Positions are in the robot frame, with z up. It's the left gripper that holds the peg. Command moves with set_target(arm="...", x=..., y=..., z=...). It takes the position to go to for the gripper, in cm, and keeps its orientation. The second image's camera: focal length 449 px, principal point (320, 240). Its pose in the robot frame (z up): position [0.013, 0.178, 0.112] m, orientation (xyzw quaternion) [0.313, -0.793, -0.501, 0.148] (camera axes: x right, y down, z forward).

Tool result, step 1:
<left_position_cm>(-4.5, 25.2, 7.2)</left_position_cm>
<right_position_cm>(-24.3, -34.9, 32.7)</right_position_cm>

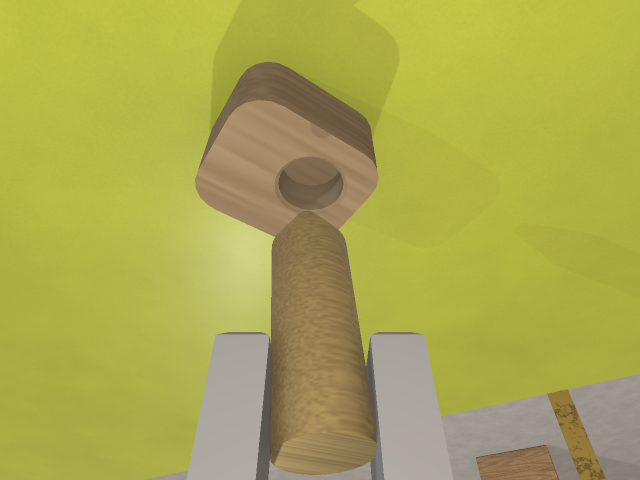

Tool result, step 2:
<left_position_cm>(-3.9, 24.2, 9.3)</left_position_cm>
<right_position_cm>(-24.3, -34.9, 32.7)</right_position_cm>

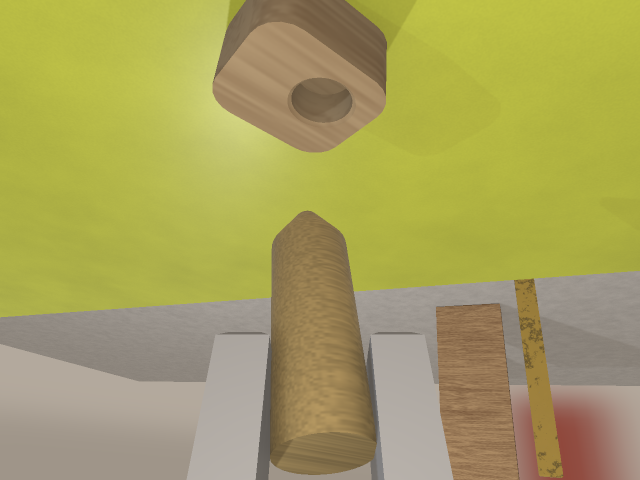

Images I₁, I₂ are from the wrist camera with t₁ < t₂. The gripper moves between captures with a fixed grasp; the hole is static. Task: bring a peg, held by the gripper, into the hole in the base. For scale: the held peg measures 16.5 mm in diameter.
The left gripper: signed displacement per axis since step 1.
(0.6, -1.0, 2.1)
